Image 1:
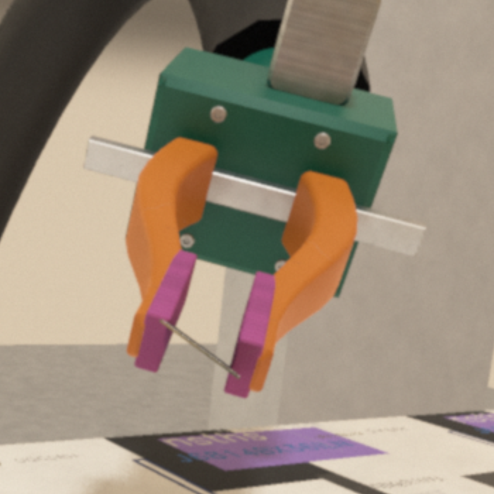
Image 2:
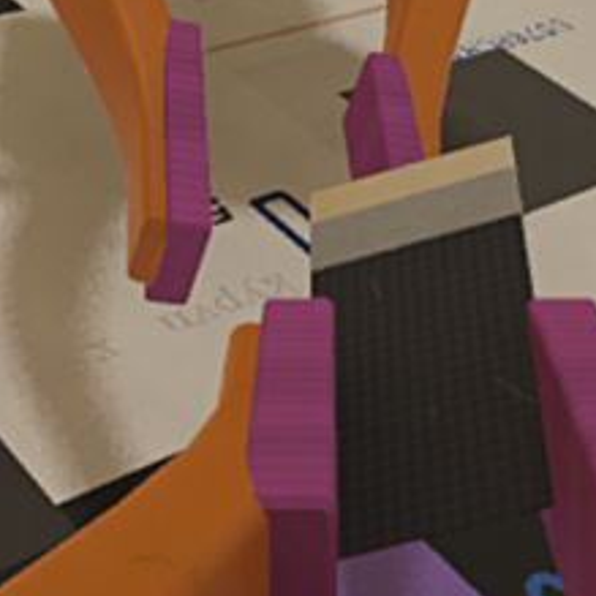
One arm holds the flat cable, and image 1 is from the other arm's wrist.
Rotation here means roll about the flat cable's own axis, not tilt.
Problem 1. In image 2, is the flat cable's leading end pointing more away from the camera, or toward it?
away
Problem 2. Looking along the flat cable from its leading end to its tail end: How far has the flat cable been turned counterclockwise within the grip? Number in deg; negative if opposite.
-20
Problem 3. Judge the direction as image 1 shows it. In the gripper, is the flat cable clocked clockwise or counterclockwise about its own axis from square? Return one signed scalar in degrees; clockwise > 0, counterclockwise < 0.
20
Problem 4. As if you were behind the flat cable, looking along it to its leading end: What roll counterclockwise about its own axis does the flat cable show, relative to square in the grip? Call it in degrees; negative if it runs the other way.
20
